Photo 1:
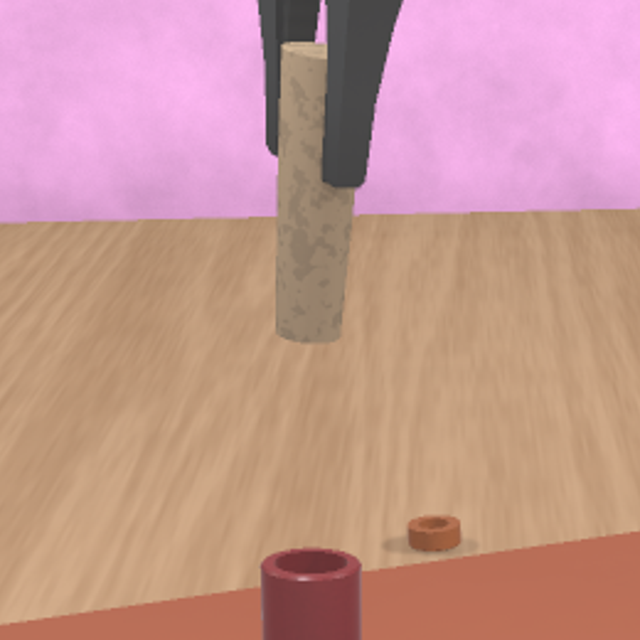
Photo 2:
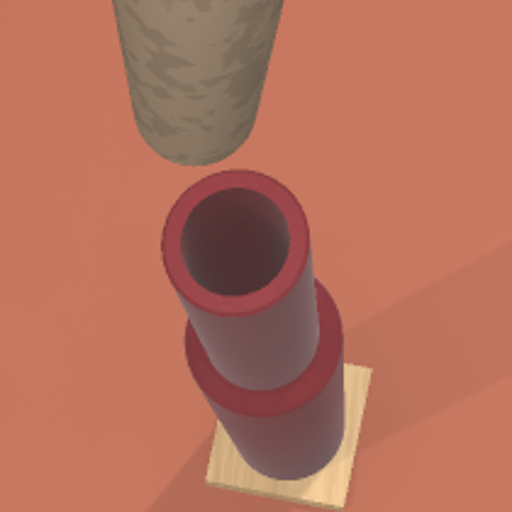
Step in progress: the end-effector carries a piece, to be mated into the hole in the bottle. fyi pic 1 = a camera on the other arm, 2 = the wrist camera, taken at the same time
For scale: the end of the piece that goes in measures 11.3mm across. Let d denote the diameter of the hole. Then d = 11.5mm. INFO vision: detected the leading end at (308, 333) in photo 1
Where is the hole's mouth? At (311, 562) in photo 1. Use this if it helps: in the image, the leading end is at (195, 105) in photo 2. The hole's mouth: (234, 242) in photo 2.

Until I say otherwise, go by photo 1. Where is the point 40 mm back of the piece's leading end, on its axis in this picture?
(322, 71)

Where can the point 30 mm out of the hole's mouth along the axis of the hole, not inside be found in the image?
(308, 378)

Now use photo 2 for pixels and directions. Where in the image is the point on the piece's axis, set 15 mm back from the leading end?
(197, 15)

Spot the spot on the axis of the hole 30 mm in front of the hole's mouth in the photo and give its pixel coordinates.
(204, 138)

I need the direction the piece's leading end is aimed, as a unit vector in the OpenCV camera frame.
[0.02, 0.04, 1.00]

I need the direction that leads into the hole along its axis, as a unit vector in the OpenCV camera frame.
[0.14, 0.03, 0.99]

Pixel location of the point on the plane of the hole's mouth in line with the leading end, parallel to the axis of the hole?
(235, 241)

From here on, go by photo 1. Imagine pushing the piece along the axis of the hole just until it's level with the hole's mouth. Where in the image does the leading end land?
(311, 562)

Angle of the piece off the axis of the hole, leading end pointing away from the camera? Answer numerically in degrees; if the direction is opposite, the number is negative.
6

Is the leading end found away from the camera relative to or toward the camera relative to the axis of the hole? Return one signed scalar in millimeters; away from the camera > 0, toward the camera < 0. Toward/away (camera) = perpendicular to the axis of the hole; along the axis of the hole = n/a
0

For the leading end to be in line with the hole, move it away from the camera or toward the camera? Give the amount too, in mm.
0 mm

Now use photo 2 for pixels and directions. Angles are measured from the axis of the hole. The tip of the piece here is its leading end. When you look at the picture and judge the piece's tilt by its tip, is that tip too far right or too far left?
The tip is too far left.

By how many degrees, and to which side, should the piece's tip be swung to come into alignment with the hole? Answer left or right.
7 degrees, right
